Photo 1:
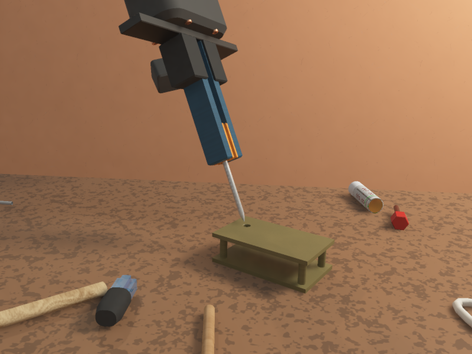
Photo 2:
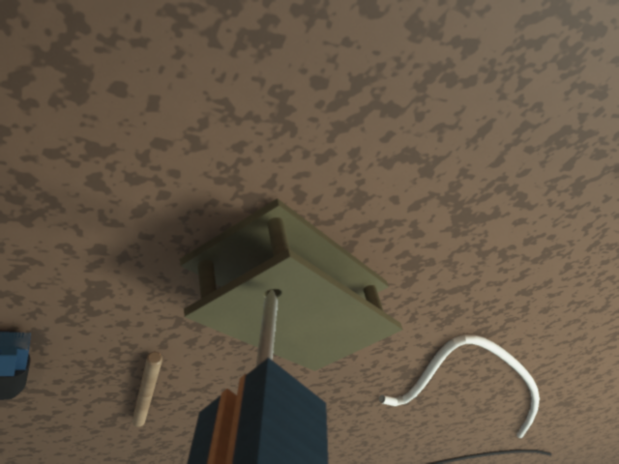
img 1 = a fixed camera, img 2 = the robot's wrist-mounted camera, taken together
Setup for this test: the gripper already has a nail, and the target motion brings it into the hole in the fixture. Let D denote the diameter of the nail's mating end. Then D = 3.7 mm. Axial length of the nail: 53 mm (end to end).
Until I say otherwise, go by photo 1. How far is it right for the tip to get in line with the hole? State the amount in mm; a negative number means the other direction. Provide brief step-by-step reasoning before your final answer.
Tip at [244, 221], hole at [246, 225]
Gap along the axis ≈ 1.2 mm
Pushed straight in, it lands at [244, 223]
Its miss has a component of 2.5 px left
Scale that way ≈ 1.43 px/mm
Offset = 2.5 / 1.43 = 1.7 mm
Answer: 1.7

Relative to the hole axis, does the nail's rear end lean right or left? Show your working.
Tip at [244, 221]
30 mm back along its center line: [231, 181]
If it were straight, that would be at [245, 180]
The difference has a component of 14.3 px left
At about 1.44 px/mm, that's 14.3 / 1.44 = 9.9 mm
Its rear end leans asin(9.9 / 30) = 19° that way, so its tip points right
Answer: left

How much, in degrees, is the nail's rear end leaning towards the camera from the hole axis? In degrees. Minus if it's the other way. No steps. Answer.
-21

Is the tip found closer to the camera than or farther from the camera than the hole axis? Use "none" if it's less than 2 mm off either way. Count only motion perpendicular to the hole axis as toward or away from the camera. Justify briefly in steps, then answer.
Photo 1: tip at [244, 221], hole at [246, 225]
Photo 2: tip at [272, 290], hole at [272, 293]
Let g be the gap along the axis, d the offset away from photo 1's camera, and s the offset to the right in photo 1
s ≈ -1.7 mm
In photo 1 it looks 2.6 mm out along the axis: 0.92 g + 0.38 d = 2.6
In photo 2 it looks -1.1 mm out along the axis: 0.86 g - 0.46 d + 0.21 s = -1.1
Solving: g = 1.2 mm, d = 3.9 mm
Answer: farther
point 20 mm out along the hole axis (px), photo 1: [247, 198]
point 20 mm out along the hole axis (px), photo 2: [284, 356]
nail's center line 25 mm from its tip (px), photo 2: [266, 345]
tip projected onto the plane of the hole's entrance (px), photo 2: [271, 286]

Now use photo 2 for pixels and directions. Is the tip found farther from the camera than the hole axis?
no

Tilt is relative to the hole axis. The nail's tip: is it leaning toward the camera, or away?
away

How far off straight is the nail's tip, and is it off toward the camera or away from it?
27°, away from the camera
